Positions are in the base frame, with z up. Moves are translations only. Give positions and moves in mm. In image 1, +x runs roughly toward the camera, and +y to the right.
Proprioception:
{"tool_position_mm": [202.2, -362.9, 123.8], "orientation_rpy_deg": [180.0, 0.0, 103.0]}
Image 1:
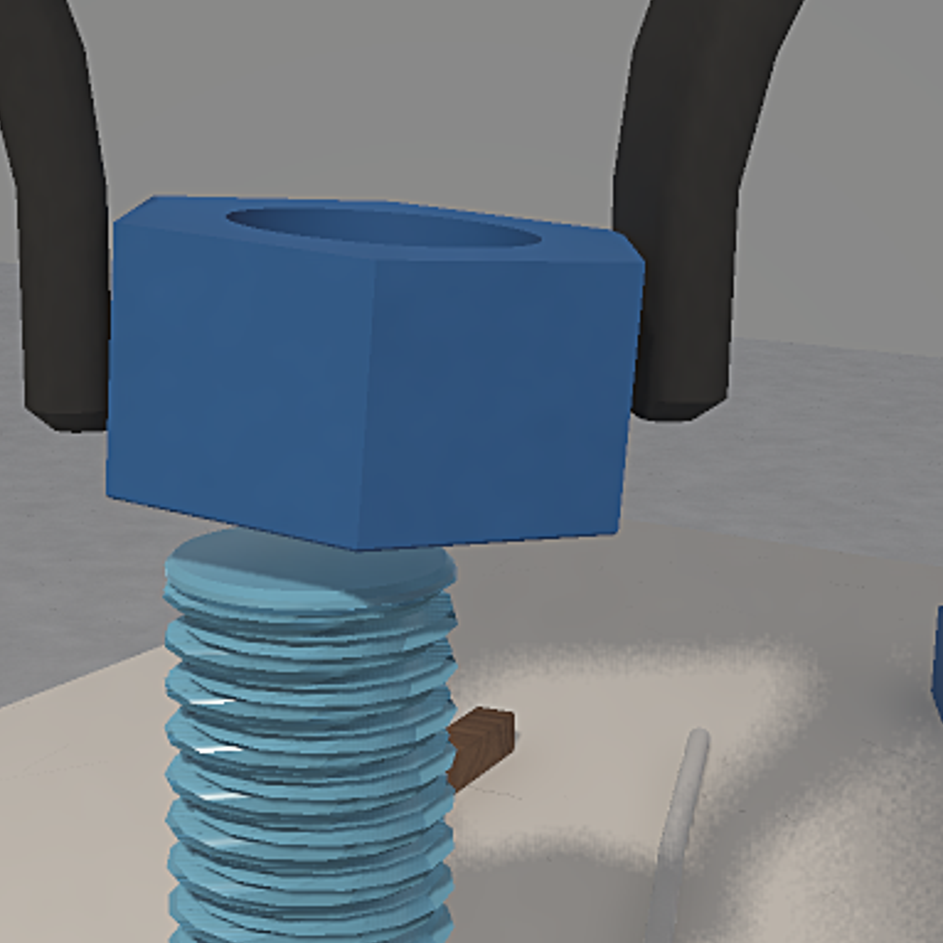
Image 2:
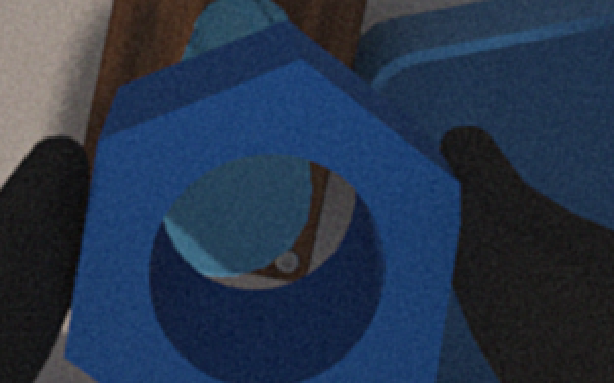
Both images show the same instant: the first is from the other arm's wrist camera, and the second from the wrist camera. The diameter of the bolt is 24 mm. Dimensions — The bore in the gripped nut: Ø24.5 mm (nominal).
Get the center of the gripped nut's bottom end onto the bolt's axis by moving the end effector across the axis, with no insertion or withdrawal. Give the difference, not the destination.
[2.8, -4.2, 0.0]
